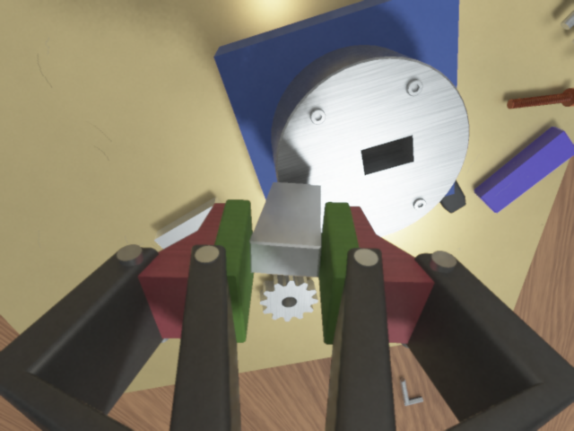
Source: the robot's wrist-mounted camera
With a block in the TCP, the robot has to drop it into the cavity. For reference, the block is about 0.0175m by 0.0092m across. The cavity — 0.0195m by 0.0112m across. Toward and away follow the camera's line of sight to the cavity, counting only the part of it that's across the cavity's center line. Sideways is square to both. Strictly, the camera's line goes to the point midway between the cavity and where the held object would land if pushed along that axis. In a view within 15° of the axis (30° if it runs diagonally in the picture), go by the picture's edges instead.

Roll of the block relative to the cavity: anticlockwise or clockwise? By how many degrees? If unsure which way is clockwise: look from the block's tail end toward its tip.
17 deg clockwise
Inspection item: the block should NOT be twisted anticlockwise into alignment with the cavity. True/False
False
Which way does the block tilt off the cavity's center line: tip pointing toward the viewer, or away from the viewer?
Away
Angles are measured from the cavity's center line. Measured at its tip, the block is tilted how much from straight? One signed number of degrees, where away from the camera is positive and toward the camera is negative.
+13°
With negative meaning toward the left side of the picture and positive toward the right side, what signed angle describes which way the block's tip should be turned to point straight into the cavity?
-5°
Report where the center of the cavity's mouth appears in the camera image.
(387, 156)
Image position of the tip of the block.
(296, 194)
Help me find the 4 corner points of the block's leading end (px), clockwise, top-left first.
(274, 182), (319, 185), (318, 206), (274, 203)
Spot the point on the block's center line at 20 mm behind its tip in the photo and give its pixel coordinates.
(292, 218)
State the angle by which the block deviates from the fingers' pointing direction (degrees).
14
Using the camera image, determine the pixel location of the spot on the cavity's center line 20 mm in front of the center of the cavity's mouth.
(409, 181)
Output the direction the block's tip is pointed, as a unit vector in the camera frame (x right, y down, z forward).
[0.09, -0.42, 0.90]
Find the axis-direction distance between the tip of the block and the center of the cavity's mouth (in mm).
5.4
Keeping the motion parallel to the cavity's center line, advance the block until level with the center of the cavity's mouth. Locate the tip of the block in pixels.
(294, 187)
